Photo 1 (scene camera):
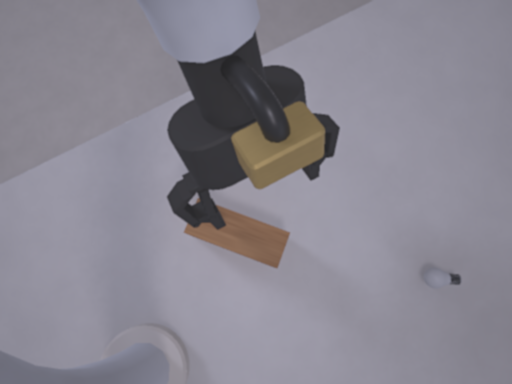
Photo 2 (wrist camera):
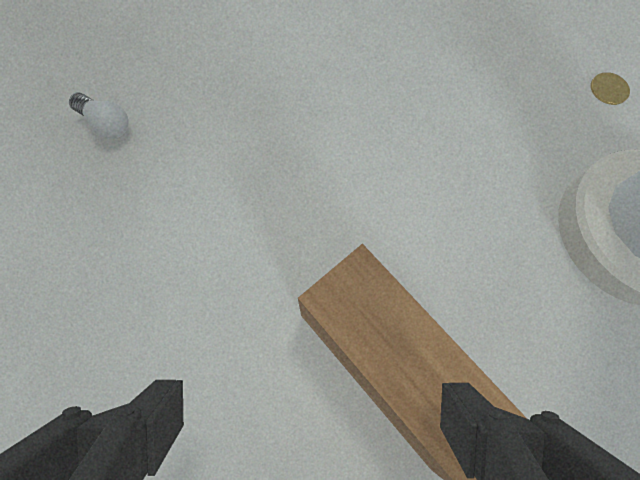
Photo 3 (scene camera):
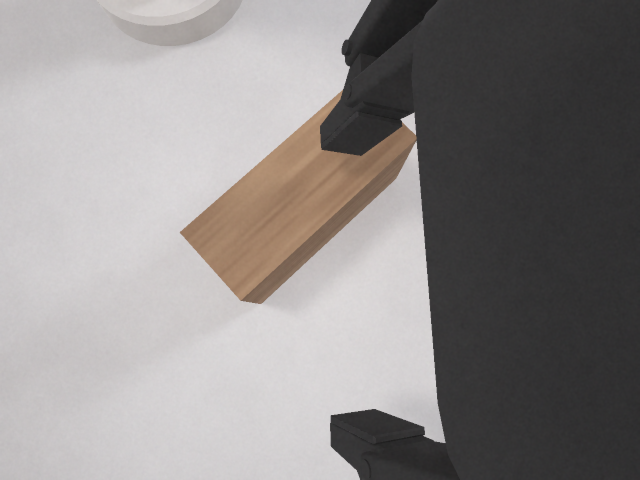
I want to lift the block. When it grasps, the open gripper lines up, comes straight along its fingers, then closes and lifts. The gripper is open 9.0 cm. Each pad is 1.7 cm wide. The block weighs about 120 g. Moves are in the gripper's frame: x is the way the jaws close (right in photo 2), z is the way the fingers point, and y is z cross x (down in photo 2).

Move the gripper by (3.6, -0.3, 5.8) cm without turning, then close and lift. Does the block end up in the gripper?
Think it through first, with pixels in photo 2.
Open fingertips: (294, 337) and (477, 340)
Their height above the table: 1.9 cm
Way in: clear.
The fingers overlap it by 4.1 cm from their tips.
Width at the pads: 7.5 cm
Once gripped, the pads press on it head-on.
Weight: about 120 g
Center of mass: (398, 362)
The pads can hold that.
Answer: Yes
